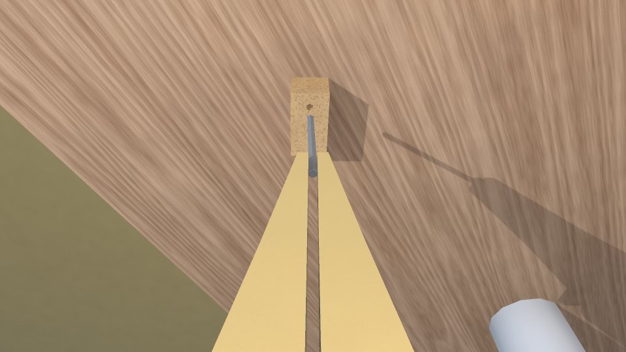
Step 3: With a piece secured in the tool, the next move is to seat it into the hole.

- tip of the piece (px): (310, 117)
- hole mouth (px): (309, 107)
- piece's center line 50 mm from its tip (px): (312, 154)
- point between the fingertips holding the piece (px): (312, 161)
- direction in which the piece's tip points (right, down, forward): [-0.02, -0.46, 0.89]
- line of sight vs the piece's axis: 19 degrees
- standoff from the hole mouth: 22 mm
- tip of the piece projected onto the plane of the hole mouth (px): (310, 101)
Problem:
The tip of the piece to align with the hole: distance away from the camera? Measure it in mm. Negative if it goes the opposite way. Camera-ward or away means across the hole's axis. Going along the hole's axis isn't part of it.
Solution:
+4
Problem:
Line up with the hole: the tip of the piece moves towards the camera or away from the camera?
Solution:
away
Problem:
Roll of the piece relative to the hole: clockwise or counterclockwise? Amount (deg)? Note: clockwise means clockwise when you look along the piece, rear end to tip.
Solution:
Can't tell exactly from this view: somewhere between 11 degrees clockwise and 28 degrees counterclockwise. A closer look or another angle would help.
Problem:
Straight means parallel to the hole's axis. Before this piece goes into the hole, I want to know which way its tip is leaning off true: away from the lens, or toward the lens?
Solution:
Away from the lens
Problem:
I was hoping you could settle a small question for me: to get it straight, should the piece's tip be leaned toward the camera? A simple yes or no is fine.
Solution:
Yes
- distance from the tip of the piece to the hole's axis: 4 mm
